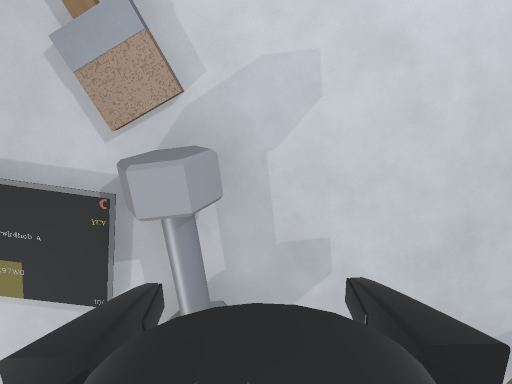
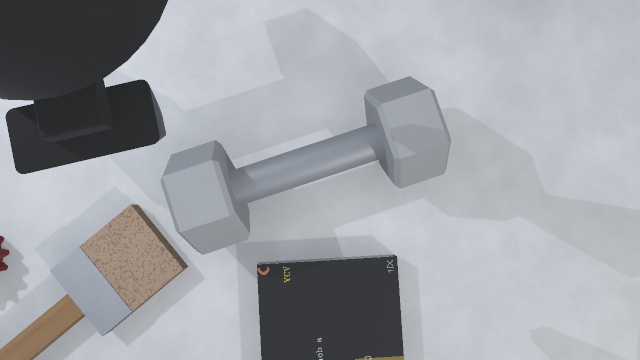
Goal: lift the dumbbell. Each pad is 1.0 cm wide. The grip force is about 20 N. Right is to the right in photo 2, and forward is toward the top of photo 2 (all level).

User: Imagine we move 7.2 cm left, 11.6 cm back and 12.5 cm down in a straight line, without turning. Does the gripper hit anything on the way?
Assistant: No
